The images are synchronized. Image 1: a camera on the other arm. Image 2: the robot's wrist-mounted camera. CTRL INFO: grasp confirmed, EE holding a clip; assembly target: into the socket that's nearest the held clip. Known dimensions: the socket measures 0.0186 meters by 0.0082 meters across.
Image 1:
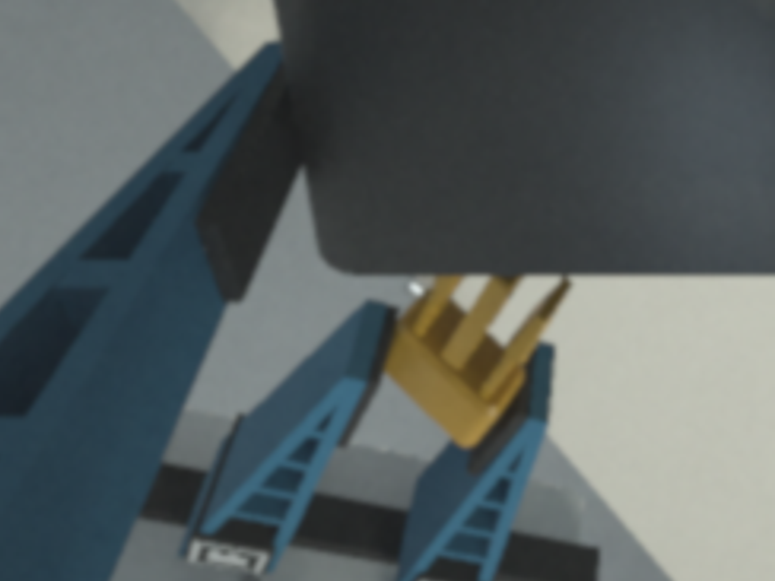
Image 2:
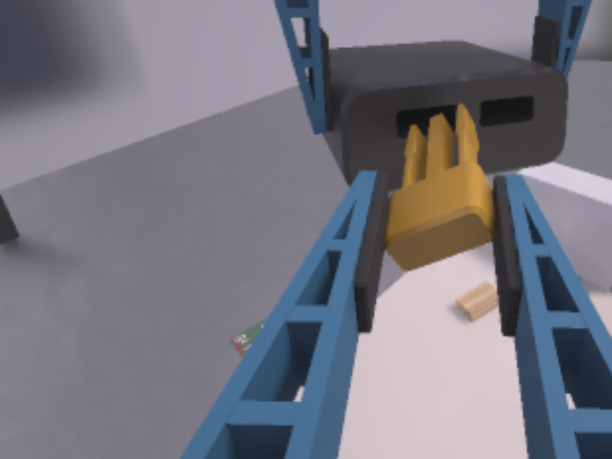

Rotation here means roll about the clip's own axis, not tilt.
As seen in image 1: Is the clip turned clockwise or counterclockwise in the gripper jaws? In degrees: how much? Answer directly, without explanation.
29° clockwise
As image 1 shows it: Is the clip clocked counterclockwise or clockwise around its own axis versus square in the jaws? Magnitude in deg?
29° clockwise
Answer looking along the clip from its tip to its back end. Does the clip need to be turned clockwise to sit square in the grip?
No
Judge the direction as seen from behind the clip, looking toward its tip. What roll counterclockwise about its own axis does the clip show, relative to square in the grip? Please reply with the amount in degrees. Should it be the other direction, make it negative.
29
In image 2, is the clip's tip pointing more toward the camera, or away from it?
Away
